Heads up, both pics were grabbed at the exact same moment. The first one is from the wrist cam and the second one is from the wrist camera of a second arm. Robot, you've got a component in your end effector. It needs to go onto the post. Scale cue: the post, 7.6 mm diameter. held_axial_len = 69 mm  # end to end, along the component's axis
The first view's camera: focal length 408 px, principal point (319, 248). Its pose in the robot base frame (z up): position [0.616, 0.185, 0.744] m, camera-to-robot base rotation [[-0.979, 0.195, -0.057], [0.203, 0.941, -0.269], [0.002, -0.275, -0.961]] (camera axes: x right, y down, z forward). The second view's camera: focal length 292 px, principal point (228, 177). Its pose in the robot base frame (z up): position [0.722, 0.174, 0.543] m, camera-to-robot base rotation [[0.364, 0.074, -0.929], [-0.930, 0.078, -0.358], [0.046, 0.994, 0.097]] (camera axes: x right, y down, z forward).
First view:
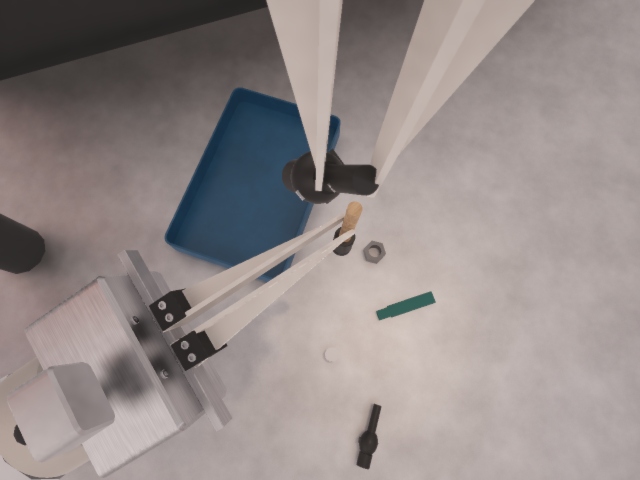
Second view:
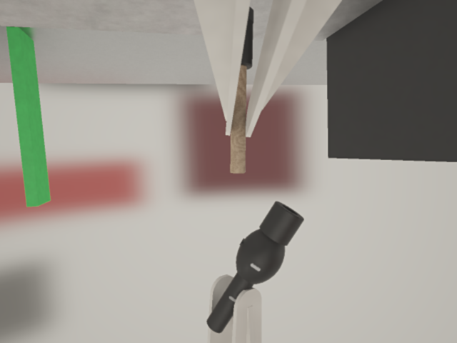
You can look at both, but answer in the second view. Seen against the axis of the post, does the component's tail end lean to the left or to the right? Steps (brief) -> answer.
Leading end at (290, 209)
50 mm back along its center line: (234, 295)
If it were straight, that would be at (286, 312)
The difference has a component of 52.8 px to the left
At about 2.09 px/mm, that's 52.8 / 2.09 = 25.3 mm
Its tail end leans asin(25.3 / 50) = 30° that way, so its leading end points to the right
Answer: Left
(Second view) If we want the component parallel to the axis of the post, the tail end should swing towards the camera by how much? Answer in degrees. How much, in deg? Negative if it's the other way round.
0
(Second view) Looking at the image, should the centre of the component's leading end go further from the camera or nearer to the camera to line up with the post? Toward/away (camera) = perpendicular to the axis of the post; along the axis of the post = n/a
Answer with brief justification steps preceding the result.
The second view: leading end at (290, 209), post at (237, 172)
The first view: leading end at (297, 176), post at (354, 208)
Let g be the gap along the axis, d the offset away from the second view's camera, and s the offset to the right in the second view
s ≈ 25.8 mm
In the second view it looks 16.9 mm out along the axis: 1.0 g - 0.08 d + 0.01 s = 16.9
In the first view it looks 5.4 mm out along the axis: 0.34 g + 0.81 d + 0.47 s = 5.4
Solving: g = 15.5 mm, d = -14.8 mm
Answer: Further
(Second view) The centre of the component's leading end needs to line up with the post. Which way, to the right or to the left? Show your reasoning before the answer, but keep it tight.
Leading end at (290, 209), post at (237, 172)
Gap along the axis ≈ 15.6 mm
Pushed straight on, it lands at (291, 176)
Its miss has a component of 53.2 px to the right
Scale that way ≈ 2.06 px/mm
Offset = 53.2 / 2.06 = 25.8 mm
Answer: Left
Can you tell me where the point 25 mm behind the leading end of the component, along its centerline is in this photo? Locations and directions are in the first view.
(316, 177)
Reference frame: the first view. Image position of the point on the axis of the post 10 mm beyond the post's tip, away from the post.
(357, 201)
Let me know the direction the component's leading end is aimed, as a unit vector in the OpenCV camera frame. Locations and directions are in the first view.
[-0.35, -0.18, 0.92]
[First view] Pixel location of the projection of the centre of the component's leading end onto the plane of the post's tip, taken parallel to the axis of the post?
(298, 188)
